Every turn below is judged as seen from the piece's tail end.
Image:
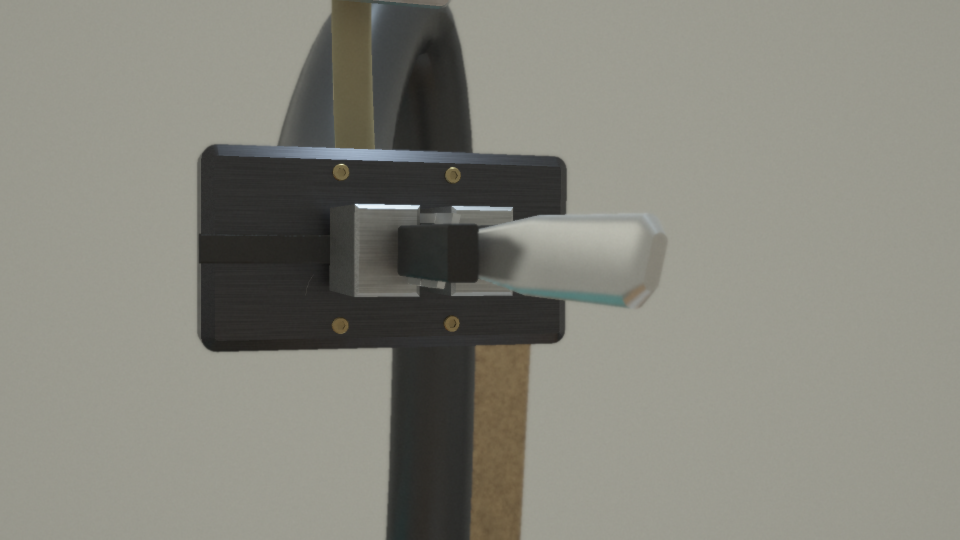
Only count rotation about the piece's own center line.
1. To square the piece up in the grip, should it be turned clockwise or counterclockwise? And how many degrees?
13 degrees clockwise
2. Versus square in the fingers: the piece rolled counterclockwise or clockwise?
Counterclockwise
